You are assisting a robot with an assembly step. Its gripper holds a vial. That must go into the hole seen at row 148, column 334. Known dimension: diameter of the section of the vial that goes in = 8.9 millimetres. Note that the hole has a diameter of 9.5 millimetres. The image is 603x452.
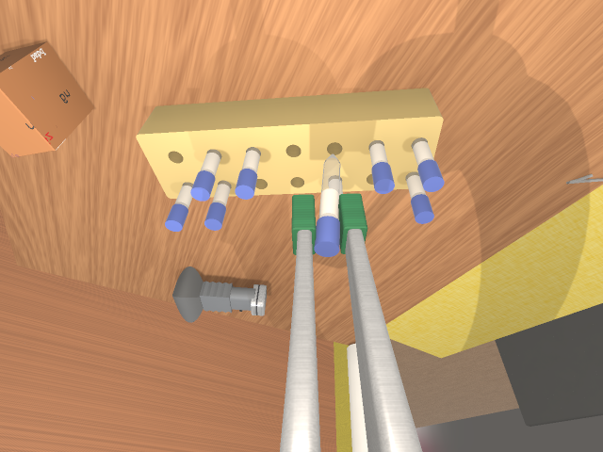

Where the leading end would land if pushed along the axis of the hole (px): (331, 135)
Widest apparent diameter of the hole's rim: 15 px
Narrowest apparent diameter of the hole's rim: 13 px
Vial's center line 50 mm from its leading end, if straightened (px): (335, 221)
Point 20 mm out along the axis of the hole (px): (335, 169)
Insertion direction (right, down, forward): [0.04, -0.74, 0.67]
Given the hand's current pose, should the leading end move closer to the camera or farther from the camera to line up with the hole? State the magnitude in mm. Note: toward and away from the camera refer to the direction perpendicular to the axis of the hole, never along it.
Farther, 9.9 mm
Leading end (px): (332, 155)
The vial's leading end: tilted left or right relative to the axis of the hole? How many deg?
Right, 4°
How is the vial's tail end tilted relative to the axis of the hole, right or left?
Left
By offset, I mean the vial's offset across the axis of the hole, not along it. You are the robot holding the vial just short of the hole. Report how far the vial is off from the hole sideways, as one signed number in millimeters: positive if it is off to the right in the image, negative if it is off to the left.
-1.3 mm
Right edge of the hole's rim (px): (342, 148)
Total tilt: 4°
